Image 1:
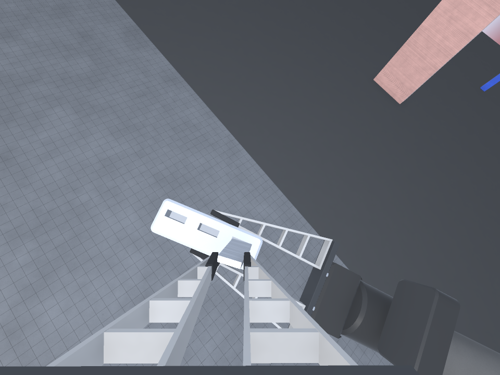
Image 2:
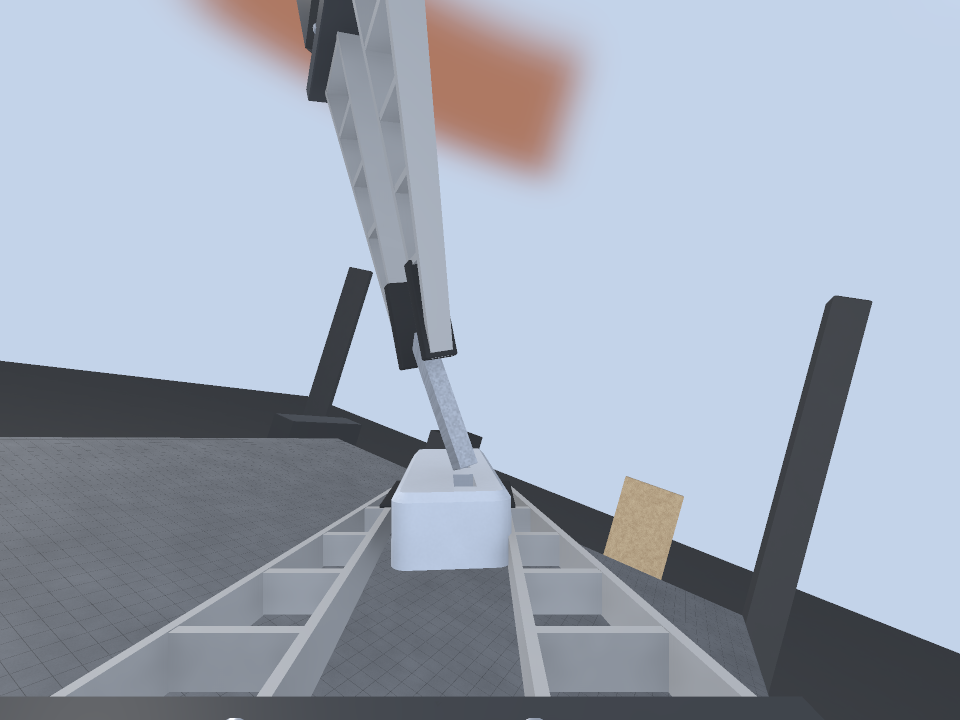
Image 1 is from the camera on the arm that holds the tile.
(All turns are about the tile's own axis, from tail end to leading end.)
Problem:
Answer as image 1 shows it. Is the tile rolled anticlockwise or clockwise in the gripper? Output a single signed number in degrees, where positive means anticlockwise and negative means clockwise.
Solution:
-13.2

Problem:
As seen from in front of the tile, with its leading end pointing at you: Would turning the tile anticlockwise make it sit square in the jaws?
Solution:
no

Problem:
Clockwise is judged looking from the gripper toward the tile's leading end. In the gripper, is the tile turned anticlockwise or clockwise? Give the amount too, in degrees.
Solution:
clockwise, 13.2°

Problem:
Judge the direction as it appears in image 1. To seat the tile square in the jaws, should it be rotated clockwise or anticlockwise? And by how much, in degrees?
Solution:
anticlockwise, 13.2°
